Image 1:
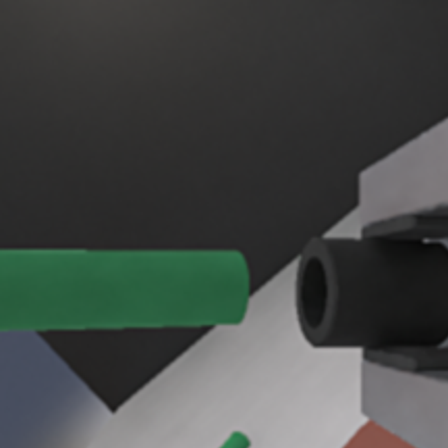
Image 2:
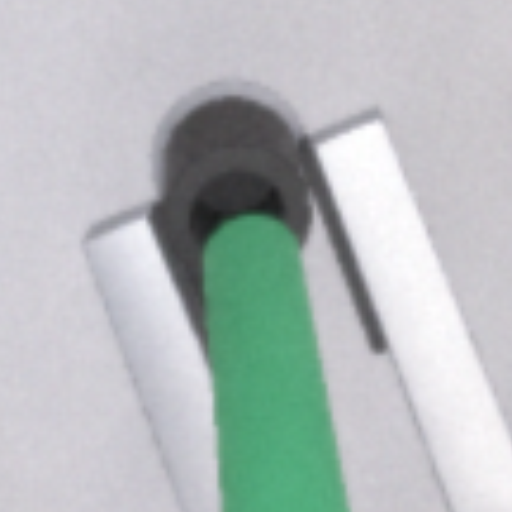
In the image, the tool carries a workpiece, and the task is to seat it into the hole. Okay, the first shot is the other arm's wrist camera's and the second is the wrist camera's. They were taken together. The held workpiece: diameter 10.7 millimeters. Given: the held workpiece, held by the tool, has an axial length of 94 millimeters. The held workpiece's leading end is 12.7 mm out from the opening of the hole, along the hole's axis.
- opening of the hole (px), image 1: [313, 292]
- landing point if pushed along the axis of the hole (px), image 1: [316, 288]
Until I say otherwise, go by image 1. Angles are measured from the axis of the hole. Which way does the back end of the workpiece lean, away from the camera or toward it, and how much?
Toward the camera, 3 degrees.
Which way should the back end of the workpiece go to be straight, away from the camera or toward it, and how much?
Away from the camera, 3 degrees.
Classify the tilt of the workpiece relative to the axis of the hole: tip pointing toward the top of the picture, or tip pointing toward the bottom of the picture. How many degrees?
up, 1°
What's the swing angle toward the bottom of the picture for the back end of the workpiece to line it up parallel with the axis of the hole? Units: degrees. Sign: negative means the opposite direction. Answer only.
-1
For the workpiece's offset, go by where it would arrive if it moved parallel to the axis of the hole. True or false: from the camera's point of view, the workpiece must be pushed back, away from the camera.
True
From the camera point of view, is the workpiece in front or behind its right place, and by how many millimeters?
In front, 1 mm
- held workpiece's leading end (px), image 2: [252, 263]
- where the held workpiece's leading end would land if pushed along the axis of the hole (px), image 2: [247, 226]
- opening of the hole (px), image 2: [238, 218]
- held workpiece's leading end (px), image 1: [236, 288]
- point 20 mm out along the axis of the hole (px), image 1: [185, 291]
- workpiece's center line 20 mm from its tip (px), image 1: [100, 289]
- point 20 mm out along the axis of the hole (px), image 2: [246, 277]
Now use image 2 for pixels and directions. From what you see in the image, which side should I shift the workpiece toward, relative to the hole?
The left
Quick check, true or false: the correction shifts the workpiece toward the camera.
True
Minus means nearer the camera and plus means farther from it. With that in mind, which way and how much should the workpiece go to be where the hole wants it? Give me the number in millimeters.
-1 mm
